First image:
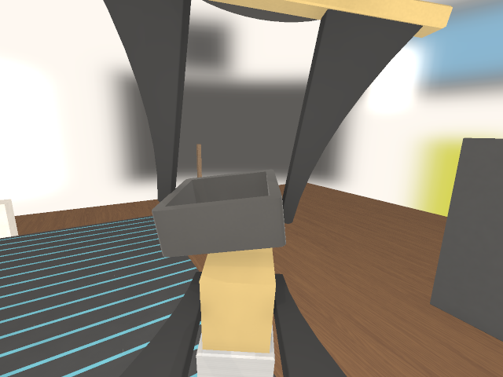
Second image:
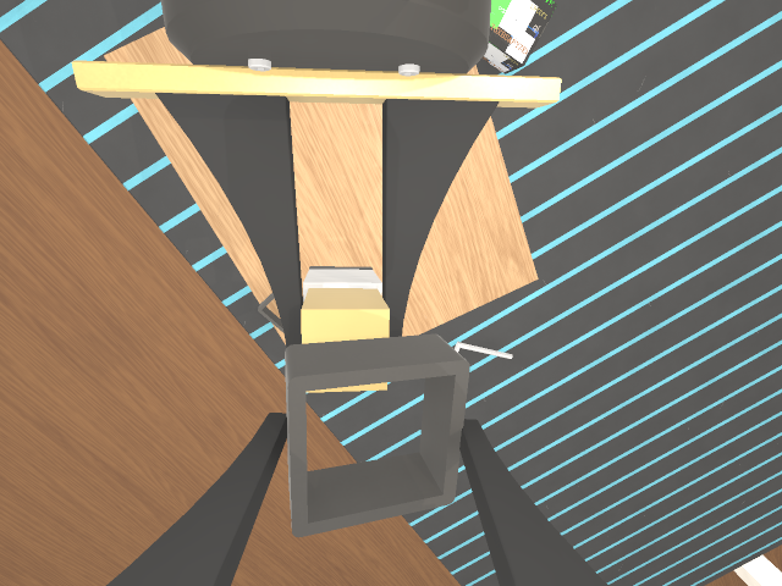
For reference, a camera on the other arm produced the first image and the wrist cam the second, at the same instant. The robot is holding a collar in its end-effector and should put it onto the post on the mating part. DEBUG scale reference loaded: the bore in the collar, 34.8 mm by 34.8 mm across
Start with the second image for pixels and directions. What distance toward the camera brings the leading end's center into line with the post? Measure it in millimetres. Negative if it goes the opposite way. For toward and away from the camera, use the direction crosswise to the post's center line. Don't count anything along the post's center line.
15.7
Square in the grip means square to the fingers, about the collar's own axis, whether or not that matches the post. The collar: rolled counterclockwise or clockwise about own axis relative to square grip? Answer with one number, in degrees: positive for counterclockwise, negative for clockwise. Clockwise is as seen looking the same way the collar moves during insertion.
-0.1
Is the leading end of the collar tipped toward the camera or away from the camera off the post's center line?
toward
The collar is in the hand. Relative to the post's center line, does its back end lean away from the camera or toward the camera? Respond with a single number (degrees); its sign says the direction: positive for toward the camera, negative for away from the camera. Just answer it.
-5.8
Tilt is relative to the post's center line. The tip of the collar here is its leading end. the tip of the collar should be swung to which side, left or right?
right
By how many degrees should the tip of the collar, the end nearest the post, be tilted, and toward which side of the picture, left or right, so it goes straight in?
8.4° to the right
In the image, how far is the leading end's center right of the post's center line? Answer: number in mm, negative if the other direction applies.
3.2
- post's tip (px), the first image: [239, 258]
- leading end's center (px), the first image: [229, 225]
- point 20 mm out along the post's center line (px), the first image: [241, 209]
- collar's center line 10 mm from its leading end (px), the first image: [226, 202]
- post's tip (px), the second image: [345, 351]
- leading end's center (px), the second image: [365, 409]
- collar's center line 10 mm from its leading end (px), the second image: [374, 431]
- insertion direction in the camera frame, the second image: [-0.13, -0.19, 0.97]
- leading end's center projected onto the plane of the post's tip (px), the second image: [363, 400]
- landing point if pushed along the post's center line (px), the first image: [229, 235]
